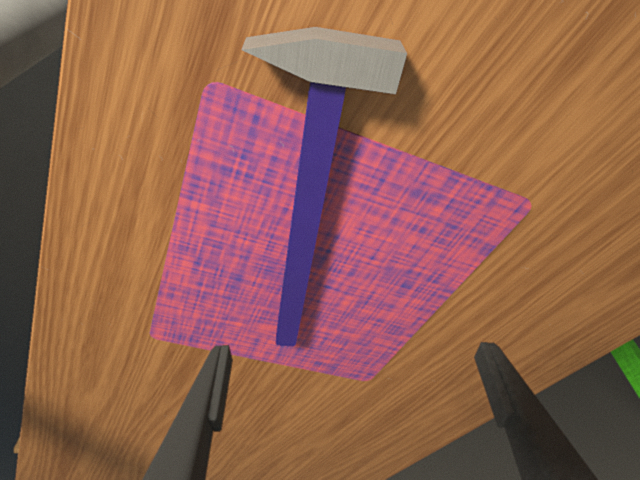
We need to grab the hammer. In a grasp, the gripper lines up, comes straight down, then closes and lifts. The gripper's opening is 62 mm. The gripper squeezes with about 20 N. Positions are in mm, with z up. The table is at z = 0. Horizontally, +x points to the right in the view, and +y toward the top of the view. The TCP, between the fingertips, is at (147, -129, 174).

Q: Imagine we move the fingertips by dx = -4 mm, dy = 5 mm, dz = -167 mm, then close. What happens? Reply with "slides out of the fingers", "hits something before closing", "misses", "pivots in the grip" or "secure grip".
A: hits something before closing

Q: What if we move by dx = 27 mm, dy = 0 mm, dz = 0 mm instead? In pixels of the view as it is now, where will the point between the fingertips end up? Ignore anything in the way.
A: (462, 348)

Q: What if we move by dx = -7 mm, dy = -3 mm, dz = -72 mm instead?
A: (321, 195)

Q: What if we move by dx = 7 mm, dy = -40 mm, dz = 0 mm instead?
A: (368, 420)

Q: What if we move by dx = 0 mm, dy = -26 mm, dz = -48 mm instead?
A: (340, 280)

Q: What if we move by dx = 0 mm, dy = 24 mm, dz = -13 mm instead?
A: (356, 245)

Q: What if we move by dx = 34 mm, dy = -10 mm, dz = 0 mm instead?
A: (479, 368)

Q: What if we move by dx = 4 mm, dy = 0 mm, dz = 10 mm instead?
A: (376, 386)

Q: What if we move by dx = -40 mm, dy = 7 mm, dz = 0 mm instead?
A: (190, 337)
